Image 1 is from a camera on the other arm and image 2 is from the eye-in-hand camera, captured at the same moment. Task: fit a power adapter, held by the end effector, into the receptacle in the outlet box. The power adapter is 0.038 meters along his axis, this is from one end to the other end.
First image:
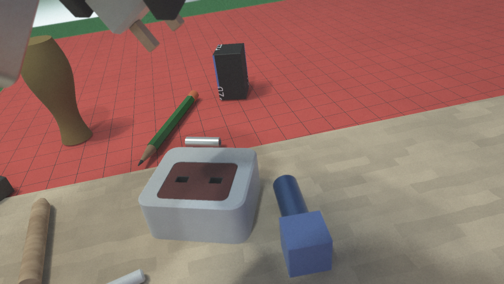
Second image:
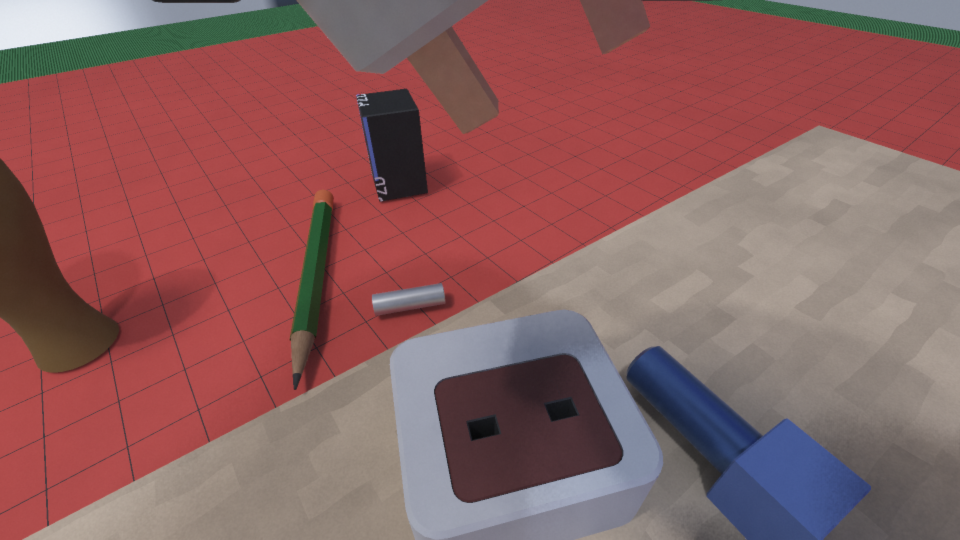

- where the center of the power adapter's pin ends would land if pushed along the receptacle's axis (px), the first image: (199, 177)
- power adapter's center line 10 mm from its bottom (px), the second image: (513, 16)
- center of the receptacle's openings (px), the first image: (198, 179)
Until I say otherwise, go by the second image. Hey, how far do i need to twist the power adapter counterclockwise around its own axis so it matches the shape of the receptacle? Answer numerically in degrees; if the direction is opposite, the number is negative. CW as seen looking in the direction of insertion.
16
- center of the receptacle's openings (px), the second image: (523, 418)
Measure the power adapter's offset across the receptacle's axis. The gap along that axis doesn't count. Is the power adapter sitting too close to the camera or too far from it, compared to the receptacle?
Too far
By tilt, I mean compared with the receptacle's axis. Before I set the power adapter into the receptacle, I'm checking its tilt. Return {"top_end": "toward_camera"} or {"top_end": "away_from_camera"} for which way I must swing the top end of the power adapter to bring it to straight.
{"top_end": "away_from_camera"}
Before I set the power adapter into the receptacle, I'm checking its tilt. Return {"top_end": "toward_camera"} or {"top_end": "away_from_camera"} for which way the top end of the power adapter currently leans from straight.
{"top_end": "toward_camera"}
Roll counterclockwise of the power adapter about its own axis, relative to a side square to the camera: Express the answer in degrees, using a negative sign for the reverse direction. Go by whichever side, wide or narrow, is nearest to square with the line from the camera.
-7
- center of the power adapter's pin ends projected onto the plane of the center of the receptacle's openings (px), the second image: (520, 409)
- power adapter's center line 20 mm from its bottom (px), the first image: (137, 2)
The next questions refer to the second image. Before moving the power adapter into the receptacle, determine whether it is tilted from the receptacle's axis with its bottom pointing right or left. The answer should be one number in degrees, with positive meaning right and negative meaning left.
30
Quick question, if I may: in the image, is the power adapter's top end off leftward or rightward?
It is off 30° leftward.
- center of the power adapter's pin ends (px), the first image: (166, 38)
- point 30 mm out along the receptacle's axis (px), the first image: (188, 139)
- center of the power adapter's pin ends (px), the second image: (548, 81)
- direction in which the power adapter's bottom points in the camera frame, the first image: [0.60, 0.73, 0.33]
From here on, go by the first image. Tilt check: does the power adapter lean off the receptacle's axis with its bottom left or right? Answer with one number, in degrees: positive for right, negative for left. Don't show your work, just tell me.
27
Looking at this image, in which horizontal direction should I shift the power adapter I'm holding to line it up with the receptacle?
To the left.
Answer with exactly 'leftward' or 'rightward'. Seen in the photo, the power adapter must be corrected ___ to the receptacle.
leftward
